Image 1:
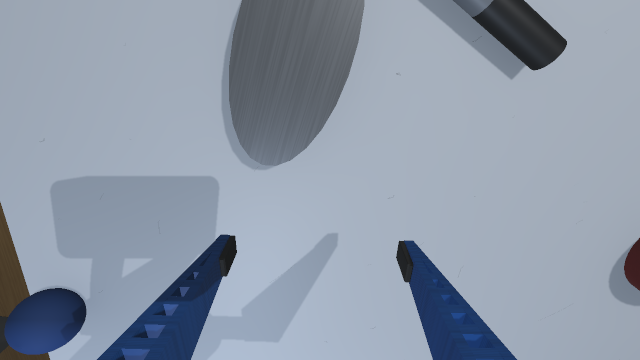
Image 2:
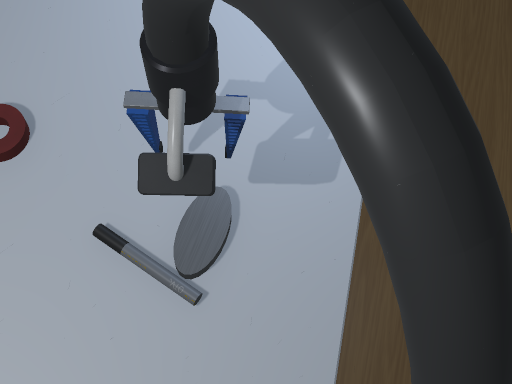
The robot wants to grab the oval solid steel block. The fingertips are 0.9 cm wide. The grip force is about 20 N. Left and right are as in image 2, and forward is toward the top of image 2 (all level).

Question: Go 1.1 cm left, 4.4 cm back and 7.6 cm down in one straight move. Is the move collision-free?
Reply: No.
